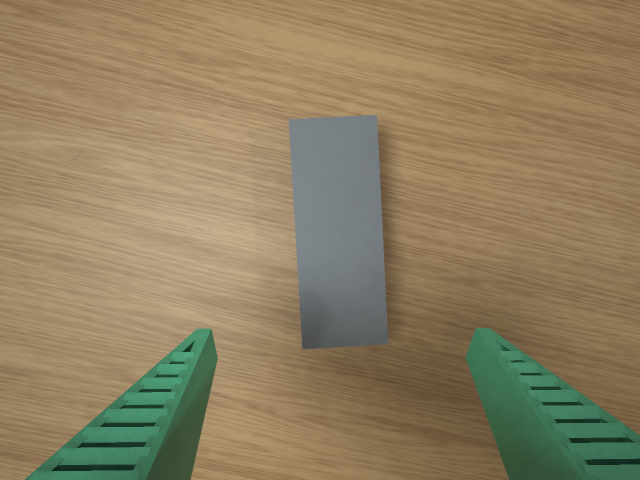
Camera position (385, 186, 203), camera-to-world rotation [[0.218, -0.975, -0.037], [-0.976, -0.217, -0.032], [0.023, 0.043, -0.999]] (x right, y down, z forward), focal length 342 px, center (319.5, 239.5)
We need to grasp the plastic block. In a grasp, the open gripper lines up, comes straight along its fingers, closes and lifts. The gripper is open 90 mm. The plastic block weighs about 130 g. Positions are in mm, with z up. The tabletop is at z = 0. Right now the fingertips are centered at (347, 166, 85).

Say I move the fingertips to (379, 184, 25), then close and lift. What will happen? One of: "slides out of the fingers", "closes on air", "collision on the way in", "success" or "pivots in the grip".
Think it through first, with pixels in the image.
Open fingertips: (225, 237) and (398, 238)
Their height above the table: 25 mm
Way in: clear.
The fingers overlap it by 6 mm from their tips.
Width at the pads: 44 mm
Once gripped, the pads press on it head-on.
Weight: about 130 g
Center of mass: (337, 233)
The pads can hold that.
Answer: success
